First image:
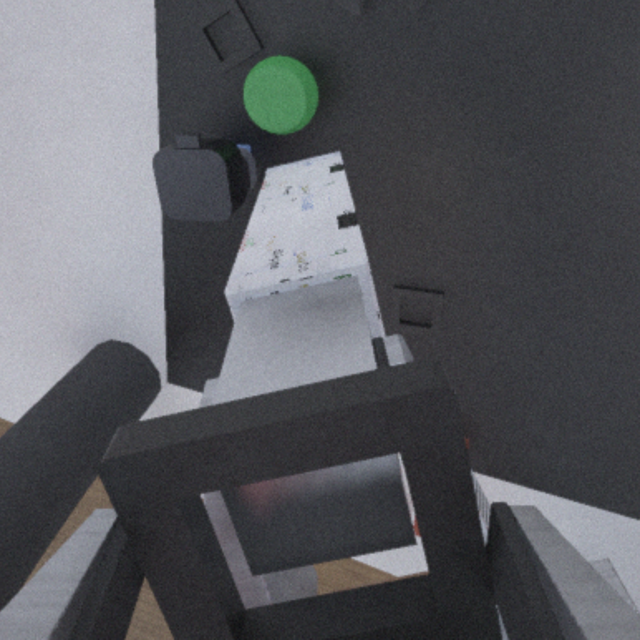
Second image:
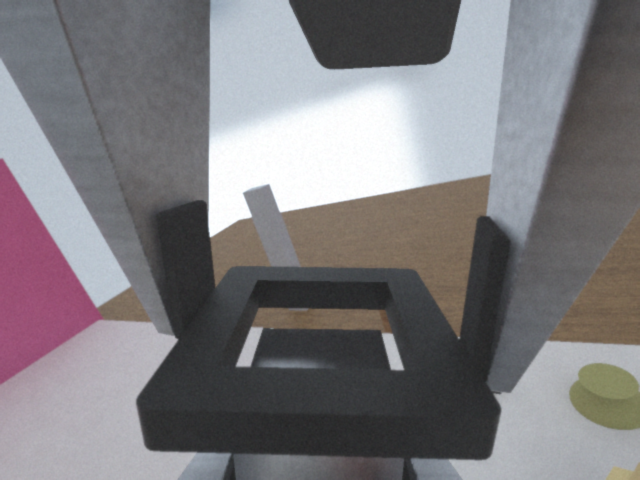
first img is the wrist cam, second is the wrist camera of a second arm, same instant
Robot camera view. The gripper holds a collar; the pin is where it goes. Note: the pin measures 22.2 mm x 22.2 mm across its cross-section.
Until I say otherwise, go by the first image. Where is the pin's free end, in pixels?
[313, 495]

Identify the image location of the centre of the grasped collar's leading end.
[313, 519]

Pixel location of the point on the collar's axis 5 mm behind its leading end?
[314, 556]

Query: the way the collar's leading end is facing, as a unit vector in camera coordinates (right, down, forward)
[-0.01, -0.33, 0.95]

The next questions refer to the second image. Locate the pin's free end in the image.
[320, 368]

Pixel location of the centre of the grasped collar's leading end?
[320, 347]

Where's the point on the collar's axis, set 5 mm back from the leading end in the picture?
[320, 318]

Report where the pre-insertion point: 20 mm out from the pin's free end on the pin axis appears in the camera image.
[320, 248]

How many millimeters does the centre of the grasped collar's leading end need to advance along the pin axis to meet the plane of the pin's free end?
3.9 mm

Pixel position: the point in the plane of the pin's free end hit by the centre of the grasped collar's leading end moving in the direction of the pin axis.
[320, 368]

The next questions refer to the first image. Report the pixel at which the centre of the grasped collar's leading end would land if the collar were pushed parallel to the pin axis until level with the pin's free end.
[313, 495]

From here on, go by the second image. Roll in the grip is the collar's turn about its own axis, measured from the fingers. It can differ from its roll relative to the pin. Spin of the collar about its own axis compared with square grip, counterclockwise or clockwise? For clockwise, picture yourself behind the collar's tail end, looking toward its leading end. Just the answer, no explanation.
Counterclockwise

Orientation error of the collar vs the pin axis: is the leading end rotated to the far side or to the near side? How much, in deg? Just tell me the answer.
0°

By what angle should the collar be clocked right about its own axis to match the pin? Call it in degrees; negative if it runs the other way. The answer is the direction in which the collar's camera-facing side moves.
0
